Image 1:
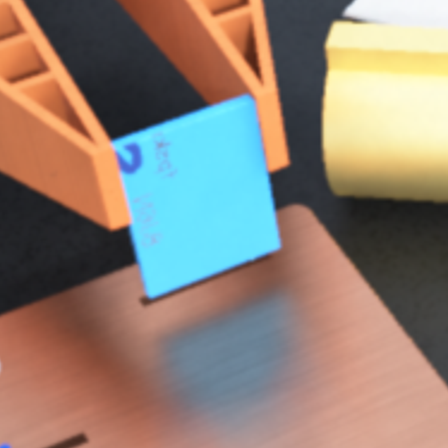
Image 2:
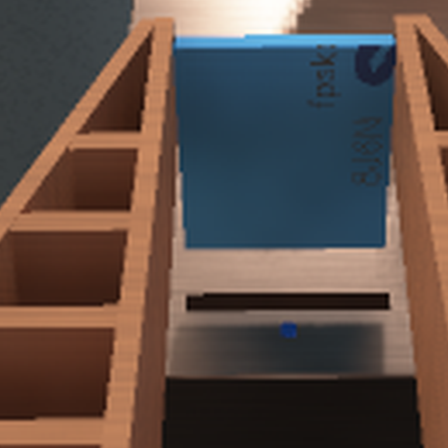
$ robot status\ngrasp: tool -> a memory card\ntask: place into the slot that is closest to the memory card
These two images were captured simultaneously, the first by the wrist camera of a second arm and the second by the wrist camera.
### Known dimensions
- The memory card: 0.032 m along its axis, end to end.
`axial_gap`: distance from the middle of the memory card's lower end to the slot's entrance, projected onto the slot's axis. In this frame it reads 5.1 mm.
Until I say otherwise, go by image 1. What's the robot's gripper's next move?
Shift the memory card 1.4 mm left and 4.2 mm farther from the camera. Then slide it straight in.
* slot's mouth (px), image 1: (206, 277)
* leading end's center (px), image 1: (213, 269)
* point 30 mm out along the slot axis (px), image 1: (177, 142)
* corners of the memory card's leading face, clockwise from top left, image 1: (145, 291), (275, 241), (280, 248), (150, 298)
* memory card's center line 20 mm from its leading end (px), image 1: (194, 179)
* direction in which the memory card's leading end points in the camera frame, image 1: [0.02, 0.70, 0.72]
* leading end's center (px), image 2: (284, 243)
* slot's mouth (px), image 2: (287, 301)
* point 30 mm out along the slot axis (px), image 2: (287, 117)
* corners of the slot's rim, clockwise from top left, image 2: (186, 293), (388, 292), (390, 309), (185, 311)
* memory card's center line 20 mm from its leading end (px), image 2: (284, 121)
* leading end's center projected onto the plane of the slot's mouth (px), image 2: (284, 271)
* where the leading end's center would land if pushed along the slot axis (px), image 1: (218, 291)

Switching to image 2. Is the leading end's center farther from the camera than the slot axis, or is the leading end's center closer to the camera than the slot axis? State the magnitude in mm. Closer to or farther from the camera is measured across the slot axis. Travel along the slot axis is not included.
4.4 mm farther

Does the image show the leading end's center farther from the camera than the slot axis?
yes
